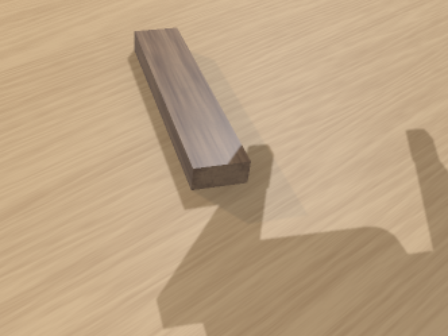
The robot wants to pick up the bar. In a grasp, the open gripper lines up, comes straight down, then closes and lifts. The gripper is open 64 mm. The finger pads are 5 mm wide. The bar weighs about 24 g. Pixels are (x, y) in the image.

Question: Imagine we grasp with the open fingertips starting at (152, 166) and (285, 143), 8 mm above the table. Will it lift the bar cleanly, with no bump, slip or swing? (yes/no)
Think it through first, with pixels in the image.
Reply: Way in: clear.
The fingers overlap it by 4 mm from their tips.
Width at the pads: 25 mm
Once gripped, the pads press on it head-on.
Weight: about 24 g
Center of mass: (183, 96), 51 mm horizontally from the middle of where it's gripped
The pads can hold that.
Answer: yes
